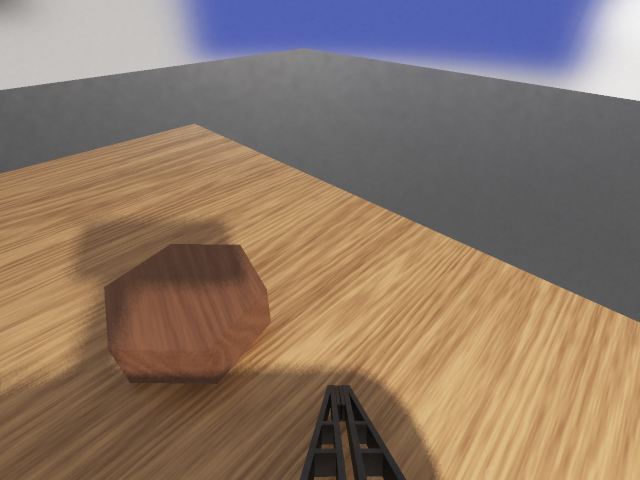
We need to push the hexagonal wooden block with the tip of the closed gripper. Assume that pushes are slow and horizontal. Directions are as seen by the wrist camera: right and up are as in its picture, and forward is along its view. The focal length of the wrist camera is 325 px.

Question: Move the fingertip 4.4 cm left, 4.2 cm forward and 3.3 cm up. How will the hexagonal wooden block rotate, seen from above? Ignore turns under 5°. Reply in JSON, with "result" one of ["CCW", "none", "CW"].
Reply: {"result": "CCW"}

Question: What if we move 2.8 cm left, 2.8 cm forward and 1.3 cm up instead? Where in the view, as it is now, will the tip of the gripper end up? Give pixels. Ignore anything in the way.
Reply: (281, 341)
